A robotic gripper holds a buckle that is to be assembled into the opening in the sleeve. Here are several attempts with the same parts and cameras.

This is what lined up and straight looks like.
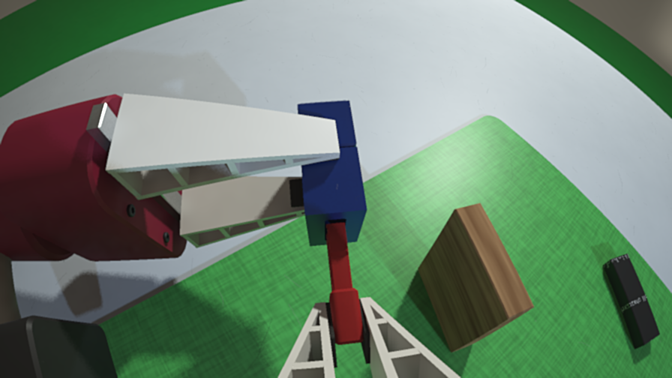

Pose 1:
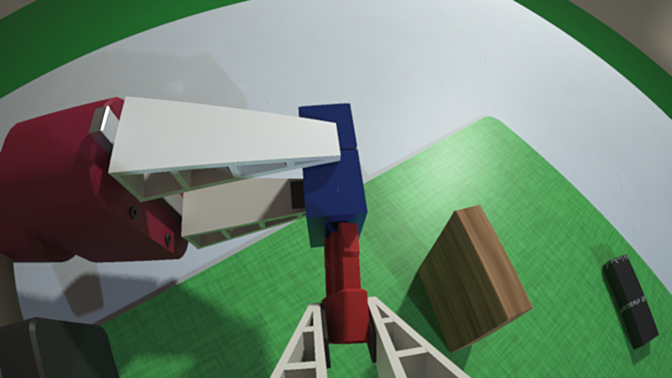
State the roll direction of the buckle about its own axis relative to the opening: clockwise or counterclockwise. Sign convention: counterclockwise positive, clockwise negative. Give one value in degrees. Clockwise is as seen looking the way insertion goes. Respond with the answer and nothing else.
-15.5
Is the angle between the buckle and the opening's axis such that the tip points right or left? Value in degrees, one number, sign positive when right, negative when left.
4.0
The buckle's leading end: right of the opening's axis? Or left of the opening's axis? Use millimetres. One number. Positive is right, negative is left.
1.6
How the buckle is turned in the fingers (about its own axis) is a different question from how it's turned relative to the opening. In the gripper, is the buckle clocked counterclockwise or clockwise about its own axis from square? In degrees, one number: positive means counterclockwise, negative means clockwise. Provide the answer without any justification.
-15.5
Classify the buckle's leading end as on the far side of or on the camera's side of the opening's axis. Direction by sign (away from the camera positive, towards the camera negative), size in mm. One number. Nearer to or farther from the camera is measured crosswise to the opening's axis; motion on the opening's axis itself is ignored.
-1.2
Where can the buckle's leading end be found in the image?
(339, 232)
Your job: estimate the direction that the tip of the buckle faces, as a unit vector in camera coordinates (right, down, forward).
[-0.04, -0.91, 0.42]
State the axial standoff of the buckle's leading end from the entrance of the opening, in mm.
0.6 mm

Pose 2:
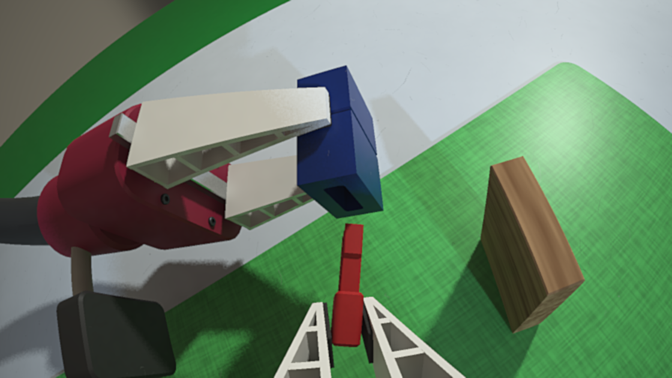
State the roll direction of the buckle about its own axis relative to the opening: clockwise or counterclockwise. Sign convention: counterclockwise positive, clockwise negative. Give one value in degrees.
-21.8
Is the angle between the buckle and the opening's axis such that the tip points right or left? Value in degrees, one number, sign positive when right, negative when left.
7.9
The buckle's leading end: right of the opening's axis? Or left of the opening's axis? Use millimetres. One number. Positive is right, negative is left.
1.8
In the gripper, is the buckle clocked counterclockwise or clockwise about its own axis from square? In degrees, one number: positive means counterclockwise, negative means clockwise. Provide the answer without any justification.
0.3
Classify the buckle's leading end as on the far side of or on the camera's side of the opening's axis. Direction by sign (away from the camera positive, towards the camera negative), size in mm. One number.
6.7
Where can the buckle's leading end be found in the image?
(352, 231)
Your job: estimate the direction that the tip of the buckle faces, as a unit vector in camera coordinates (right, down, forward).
[0.08, -0.93, 0.36]
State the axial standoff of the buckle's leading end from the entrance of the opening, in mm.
10.6 mm

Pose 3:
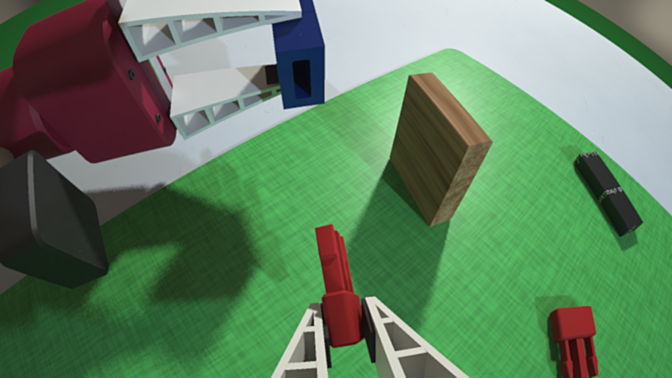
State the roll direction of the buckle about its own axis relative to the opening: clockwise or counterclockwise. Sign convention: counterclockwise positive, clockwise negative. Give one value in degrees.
13.9
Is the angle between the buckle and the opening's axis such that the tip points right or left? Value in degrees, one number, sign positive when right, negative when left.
0.9
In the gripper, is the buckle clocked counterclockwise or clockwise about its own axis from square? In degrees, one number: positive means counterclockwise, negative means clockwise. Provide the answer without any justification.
13.8
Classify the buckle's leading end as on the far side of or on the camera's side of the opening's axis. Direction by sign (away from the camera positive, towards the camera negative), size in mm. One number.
8.5
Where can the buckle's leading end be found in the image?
(330, 232)
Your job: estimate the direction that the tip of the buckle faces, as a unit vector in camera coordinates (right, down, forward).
[-0.18, -0.91, 0.38]
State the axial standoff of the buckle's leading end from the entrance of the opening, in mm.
69.6 mm

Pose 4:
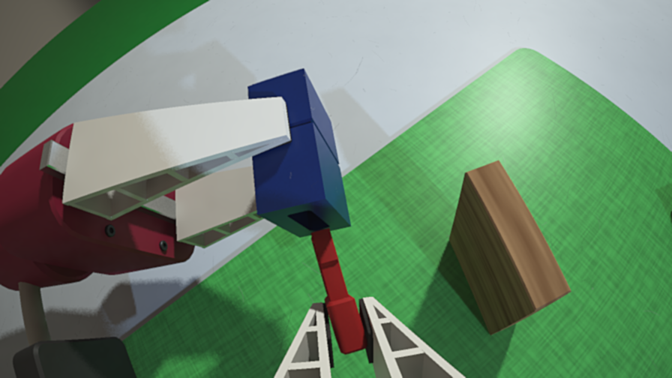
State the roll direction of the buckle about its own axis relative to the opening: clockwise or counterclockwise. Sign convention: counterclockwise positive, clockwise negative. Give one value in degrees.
-15.4
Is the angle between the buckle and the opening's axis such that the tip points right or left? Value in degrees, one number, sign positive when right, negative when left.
-6.3
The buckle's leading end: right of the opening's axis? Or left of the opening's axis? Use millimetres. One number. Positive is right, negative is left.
2.4
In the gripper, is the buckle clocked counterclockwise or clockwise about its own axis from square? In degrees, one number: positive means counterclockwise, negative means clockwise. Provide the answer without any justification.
-1.1
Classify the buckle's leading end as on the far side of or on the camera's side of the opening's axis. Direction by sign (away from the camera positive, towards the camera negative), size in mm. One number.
11.3
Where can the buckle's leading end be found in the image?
(319, 233)
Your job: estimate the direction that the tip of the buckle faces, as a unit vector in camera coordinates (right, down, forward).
[-0.27, -0.94, 0.20]
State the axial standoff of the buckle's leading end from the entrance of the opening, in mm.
1.9 mm

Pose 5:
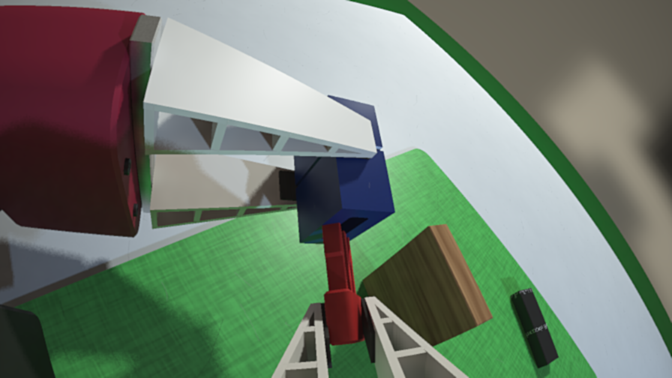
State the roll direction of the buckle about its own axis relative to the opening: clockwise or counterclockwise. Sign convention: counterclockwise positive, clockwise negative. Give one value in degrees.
37.3
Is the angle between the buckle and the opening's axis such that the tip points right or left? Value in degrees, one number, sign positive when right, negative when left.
0.0
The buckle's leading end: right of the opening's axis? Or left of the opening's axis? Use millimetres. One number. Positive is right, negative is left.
-2.7
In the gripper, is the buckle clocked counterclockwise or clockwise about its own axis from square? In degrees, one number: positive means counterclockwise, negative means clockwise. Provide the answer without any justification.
13.0
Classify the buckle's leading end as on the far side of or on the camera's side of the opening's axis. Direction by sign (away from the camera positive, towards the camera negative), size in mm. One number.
2.4
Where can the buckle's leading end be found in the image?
(336, 232)
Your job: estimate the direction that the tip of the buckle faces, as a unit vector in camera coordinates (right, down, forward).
[-0.11, -0.90, 0.41]
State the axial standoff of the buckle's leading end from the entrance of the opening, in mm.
0.1 mm

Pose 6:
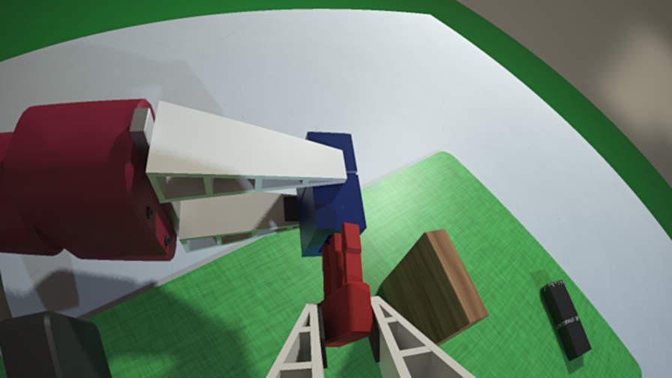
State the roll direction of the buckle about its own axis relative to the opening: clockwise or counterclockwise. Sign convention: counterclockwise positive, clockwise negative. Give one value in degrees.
-9.8
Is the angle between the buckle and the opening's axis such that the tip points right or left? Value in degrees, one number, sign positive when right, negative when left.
4.1
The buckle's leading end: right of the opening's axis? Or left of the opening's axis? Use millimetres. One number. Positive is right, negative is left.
3.9
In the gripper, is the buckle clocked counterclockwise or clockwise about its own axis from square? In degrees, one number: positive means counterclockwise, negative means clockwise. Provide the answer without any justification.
-22.3
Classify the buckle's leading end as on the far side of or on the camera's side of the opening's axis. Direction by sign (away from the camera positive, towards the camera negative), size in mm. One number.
-17.0
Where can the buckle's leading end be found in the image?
(339, 236)
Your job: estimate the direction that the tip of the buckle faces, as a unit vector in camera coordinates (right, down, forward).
[-0.04, -0.82, 0.57]
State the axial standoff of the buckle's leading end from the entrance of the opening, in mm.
2.5 mm

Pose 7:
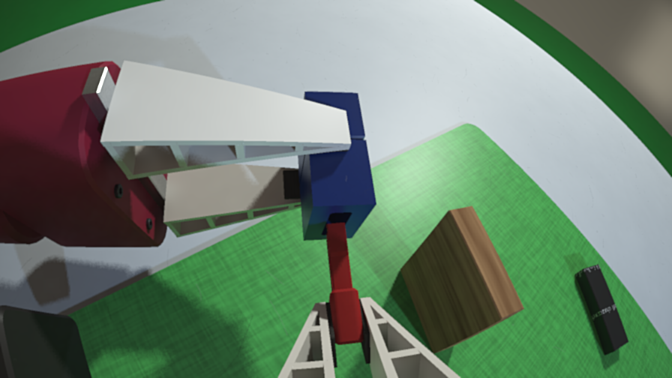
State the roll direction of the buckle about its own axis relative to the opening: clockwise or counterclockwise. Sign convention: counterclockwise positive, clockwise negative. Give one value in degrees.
7.7
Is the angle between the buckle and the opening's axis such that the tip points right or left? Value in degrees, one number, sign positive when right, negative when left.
-0.4
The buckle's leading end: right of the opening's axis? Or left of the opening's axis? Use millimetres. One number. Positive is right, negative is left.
-0.5
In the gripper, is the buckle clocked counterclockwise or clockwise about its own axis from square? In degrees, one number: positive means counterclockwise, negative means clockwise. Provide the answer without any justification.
0.0
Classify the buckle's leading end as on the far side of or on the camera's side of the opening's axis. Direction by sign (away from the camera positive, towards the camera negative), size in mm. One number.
5.0
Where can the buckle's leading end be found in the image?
(334, 232)
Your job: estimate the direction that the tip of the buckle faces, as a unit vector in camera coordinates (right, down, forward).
[-0.11, -0.90, 0.41]
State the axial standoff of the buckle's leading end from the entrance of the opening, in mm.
1.5 mm
